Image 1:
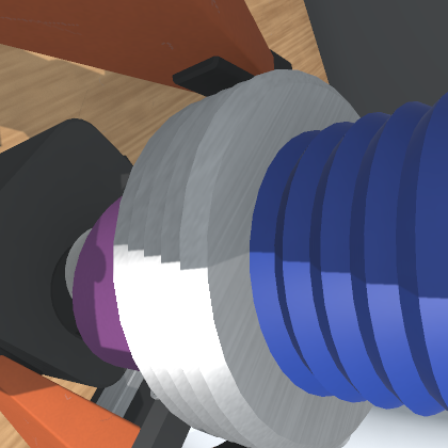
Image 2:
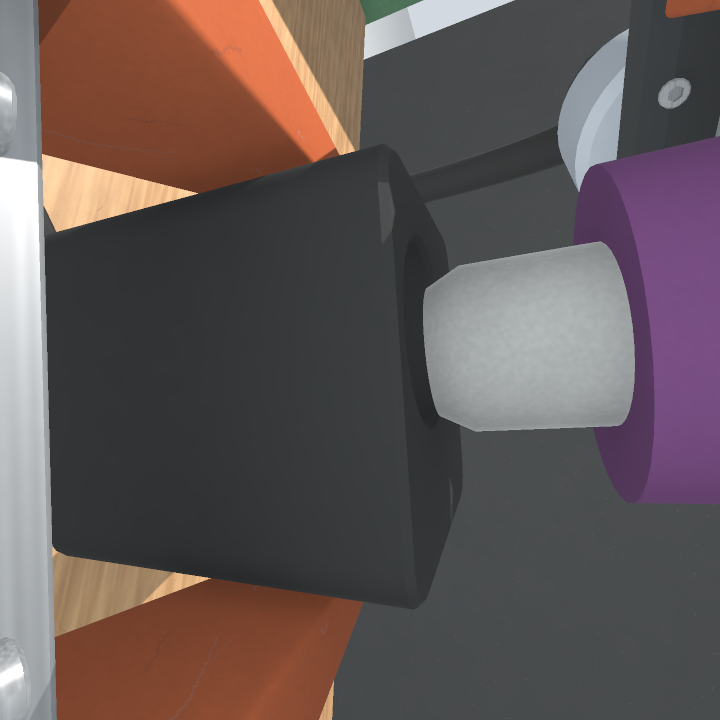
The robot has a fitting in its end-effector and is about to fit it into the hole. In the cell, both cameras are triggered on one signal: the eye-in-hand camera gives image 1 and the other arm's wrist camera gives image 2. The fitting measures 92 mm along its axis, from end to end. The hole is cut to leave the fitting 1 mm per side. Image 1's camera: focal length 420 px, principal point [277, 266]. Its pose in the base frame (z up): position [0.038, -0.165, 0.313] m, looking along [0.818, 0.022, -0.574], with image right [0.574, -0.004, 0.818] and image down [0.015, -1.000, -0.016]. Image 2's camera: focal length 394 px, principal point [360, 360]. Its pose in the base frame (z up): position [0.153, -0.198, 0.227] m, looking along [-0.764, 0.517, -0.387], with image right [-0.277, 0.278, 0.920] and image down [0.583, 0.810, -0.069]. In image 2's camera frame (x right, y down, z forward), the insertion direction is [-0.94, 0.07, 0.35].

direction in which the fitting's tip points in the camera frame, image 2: [-0.94, 0.10, 0.32]
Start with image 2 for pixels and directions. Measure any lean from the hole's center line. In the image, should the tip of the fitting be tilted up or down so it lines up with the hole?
up
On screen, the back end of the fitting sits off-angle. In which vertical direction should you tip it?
Down
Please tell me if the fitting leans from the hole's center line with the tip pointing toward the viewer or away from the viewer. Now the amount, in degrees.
2° toward
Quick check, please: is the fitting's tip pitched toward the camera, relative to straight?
Yes
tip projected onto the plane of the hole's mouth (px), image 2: [432, 352]
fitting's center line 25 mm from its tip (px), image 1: [163, 270]
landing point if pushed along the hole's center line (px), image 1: [104, 273]
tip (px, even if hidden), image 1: [105, 273]
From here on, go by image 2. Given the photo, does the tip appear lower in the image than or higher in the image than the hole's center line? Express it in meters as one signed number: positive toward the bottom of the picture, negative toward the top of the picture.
0.003
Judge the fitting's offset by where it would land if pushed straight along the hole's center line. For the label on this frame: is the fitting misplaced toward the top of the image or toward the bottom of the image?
Bottom
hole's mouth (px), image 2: [427, 332]
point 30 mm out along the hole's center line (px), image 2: [670, 309]
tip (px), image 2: [435, 351]
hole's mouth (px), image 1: [106, 288]
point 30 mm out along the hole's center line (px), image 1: [182, 287]
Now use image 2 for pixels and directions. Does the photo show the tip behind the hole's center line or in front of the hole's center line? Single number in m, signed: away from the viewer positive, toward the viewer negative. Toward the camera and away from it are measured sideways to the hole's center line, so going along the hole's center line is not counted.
0.003
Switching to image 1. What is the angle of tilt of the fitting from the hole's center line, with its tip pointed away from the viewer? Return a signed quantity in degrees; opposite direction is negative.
2
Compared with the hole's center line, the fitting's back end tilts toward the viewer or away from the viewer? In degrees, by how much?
2° toward
